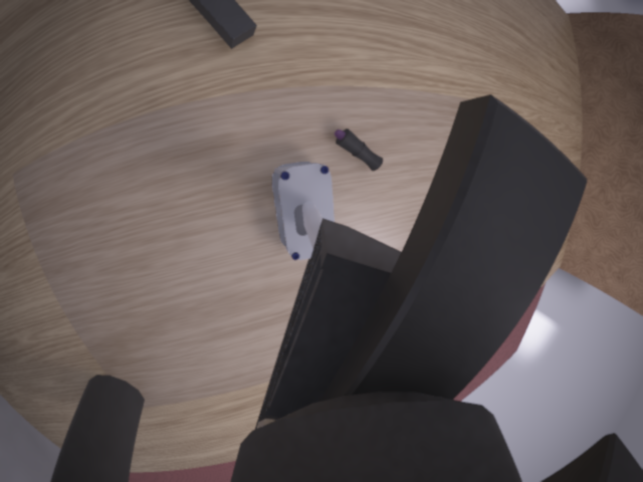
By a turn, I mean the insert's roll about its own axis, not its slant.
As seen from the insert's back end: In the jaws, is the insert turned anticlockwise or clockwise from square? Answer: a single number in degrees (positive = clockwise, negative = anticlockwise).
-23
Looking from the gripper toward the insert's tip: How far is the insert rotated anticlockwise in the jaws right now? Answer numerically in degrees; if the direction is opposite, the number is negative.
23
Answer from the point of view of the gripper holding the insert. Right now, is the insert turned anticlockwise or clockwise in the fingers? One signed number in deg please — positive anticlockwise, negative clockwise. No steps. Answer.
23
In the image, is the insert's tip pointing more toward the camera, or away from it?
Away
